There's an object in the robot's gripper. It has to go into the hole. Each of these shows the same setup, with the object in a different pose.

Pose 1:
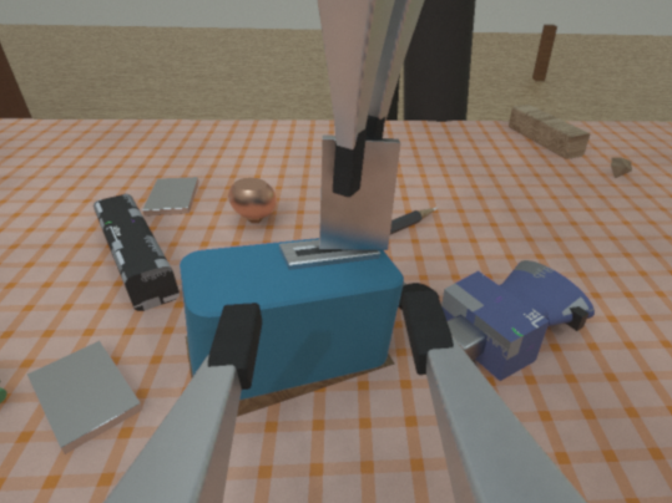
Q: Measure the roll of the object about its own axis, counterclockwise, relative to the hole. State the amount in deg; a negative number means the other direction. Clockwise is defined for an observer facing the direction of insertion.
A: -17.4
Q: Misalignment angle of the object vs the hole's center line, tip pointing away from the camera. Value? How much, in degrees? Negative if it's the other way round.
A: -1.0
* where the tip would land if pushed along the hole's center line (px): [353, 248]
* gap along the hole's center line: 0.9 mm

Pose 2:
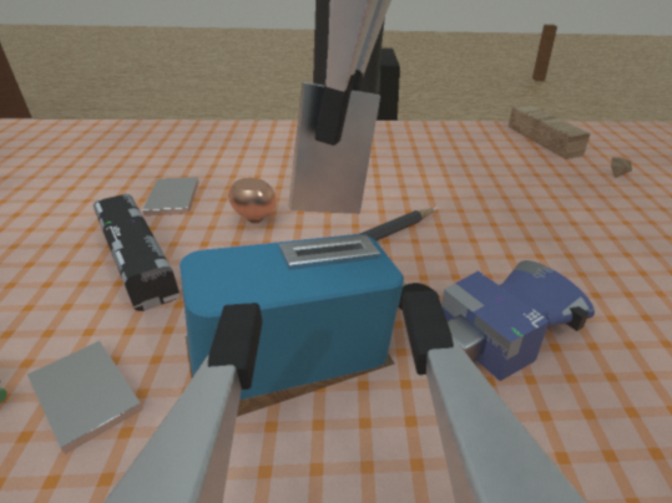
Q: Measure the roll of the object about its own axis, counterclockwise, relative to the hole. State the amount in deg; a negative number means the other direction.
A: -3.4
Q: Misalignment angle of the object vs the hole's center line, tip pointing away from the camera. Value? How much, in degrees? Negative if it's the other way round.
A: -10.5
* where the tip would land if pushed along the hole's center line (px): [321, 245]
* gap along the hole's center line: 17.2 mm

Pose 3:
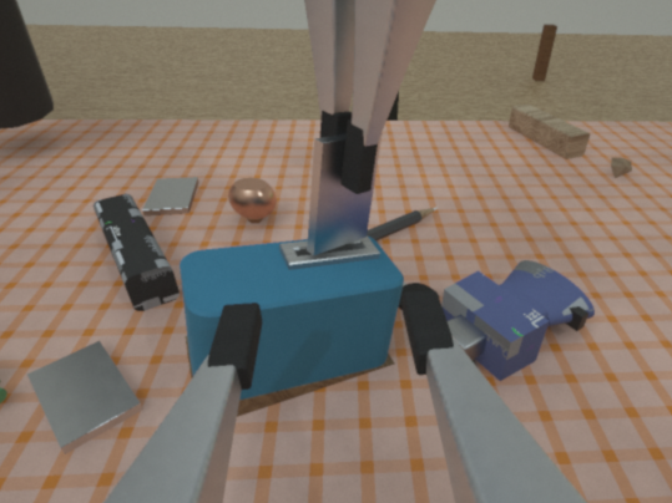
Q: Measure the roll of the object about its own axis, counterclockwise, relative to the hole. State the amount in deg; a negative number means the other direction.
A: 19.4
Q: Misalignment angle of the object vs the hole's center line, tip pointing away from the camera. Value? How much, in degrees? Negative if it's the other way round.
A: 0.0
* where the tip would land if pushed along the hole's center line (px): [337, 247]
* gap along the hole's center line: 1.7 mm

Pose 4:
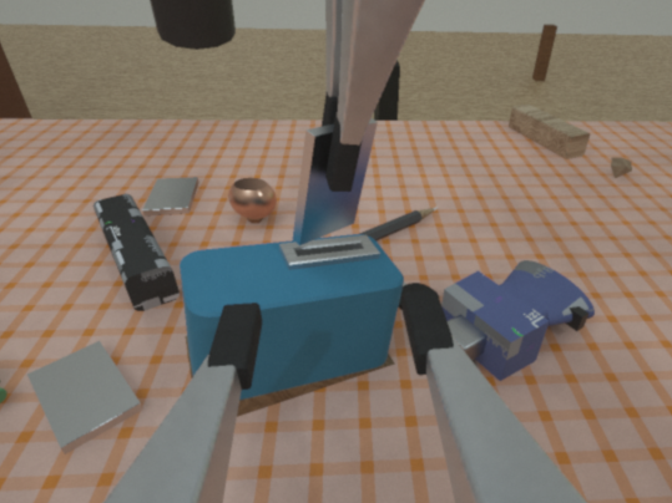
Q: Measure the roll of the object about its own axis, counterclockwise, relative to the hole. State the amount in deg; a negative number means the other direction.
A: 21.4
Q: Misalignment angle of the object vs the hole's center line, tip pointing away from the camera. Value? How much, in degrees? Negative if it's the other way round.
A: 8.0
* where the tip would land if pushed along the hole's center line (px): [322, 249]
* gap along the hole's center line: 8.9 mm

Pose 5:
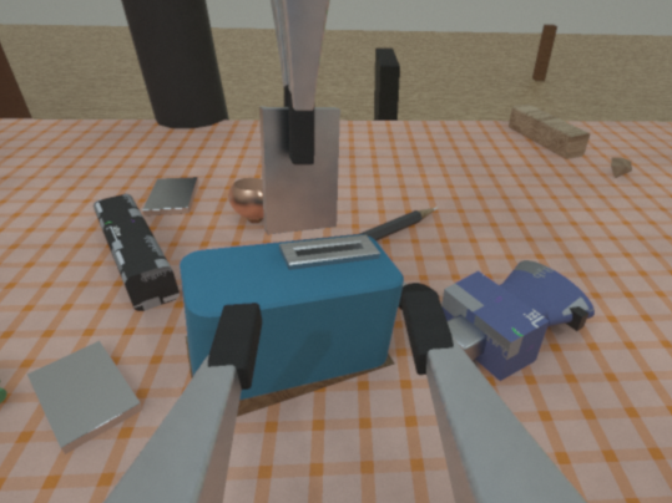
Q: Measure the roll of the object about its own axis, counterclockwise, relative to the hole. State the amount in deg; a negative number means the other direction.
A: 1.5
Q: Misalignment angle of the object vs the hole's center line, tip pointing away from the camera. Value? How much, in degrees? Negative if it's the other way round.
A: -8.9
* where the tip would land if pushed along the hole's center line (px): [300, 247]
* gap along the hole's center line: 9.2 mm

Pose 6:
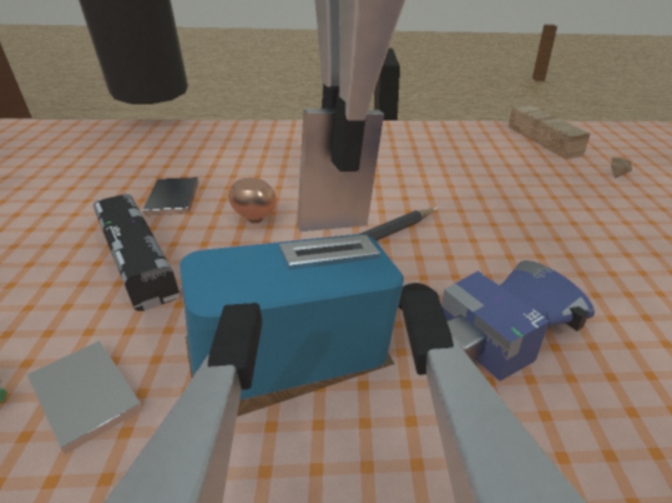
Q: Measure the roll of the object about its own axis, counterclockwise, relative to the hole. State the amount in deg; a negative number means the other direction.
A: 0.0
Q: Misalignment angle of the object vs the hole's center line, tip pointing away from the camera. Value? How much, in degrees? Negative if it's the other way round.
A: 0.0
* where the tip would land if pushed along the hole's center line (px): [330, 248]
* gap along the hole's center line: 11.0 mm

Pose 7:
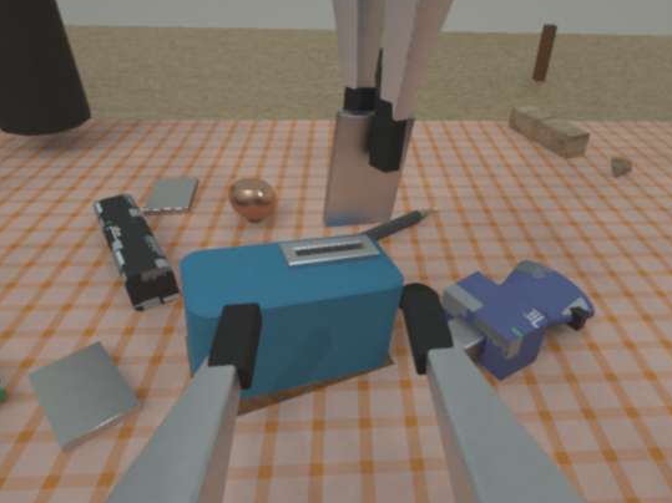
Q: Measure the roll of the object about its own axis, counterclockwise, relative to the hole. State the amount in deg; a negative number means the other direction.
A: -1.2
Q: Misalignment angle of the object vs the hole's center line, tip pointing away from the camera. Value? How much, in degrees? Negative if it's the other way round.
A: 4.7
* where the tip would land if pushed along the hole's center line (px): [353, 245]
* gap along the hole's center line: 11.8 mm

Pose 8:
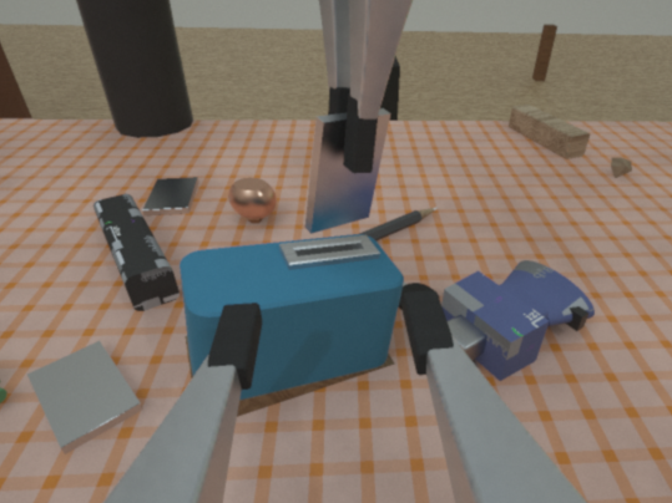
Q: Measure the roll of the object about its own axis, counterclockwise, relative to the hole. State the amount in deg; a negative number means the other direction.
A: 14.0
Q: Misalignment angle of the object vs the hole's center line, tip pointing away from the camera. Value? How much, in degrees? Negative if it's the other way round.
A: 6.4
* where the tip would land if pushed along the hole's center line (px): [335, 244]
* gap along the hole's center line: 11.2 mm
